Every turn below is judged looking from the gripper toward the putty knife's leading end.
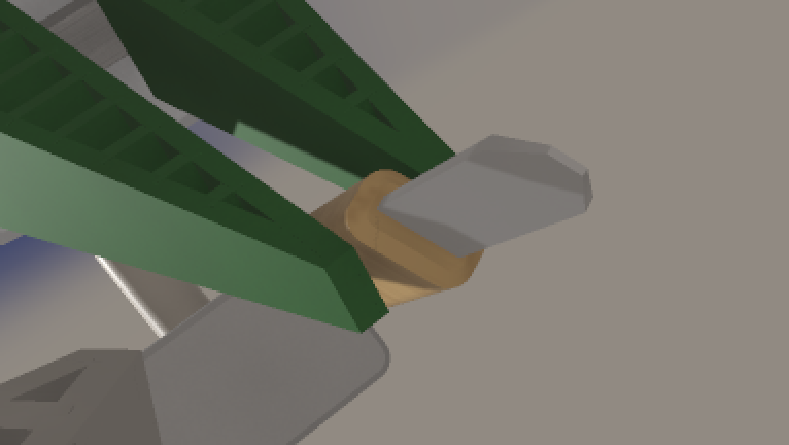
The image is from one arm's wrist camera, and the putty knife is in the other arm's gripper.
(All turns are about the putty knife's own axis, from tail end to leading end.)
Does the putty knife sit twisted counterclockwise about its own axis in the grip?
no
